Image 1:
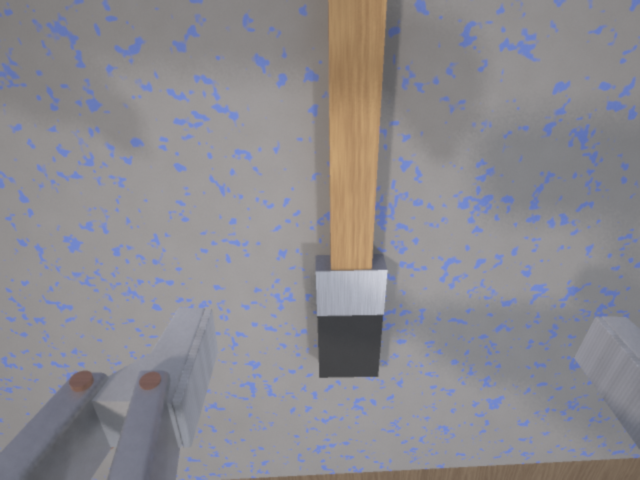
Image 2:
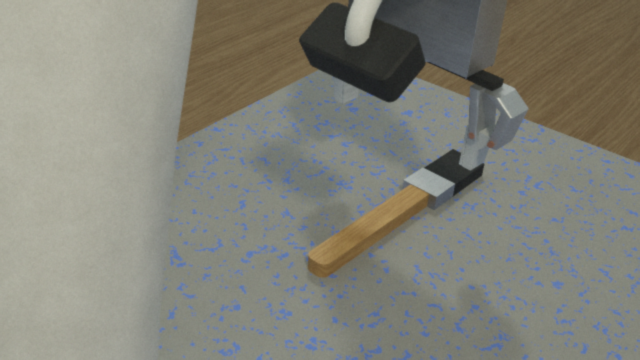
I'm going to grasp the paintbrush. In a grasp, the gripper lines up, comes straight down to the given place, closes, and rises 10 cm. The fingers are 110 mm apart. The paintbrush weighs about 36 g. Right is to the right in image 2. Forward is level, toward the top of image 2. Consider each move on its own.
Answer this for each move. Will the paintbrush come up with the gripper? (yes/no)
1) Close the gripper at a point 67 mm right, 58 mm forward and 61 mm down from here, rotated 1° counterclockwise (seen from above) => yes
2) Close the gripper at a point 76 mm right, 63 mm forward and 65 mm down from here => no
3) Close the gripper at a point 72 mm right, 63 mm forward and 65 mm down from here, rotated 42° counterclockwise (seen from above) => no
